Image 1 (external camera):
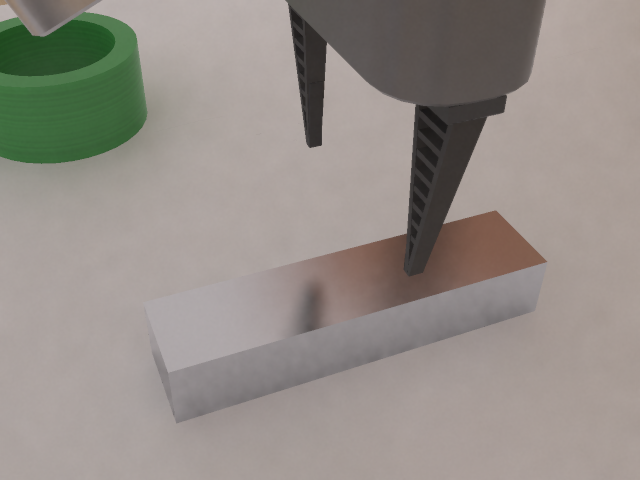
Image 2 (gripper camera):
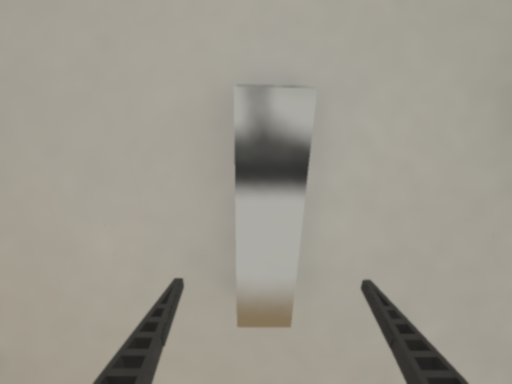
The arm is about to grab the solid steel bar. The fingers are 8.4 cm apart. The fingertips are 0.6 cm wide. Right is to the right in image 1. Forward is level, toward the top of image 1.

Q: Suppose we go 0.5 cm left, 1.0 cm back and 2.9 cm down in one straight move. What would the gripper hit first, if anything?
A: Nothing
